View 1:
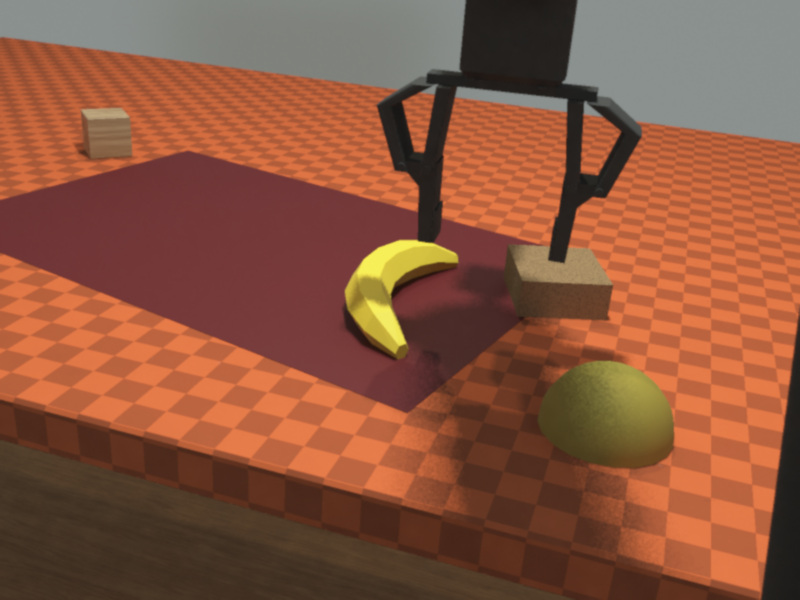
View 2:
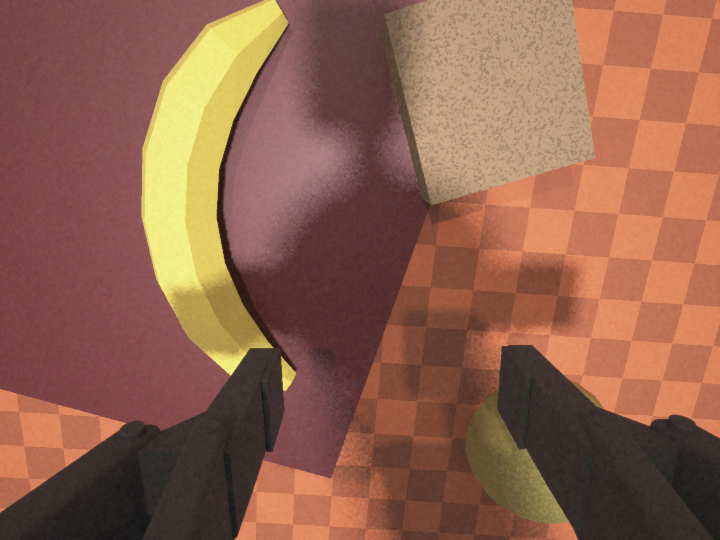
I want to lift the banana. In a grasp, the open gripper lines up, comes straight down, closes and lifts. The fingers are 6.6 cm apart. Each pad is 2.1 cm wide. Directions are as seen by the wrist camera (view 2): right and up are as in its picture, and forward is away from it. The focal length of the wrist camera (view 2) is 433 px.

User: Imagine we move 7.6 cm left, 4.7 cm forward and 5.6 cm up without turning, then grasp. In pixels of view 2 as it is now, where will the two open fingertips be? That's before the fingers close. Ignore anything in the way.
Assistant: [120, 216] and [279, 214]

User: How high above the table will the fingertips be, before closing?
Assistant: 0.5 cm

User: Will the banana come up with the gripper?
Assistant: Yes

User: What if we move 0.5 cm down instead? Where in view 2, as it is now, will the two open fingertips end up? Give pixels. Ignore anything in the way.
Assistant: [282, 396] and [498, 394]

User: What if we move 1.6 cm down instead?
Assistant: [282, 433] and [498, 431]
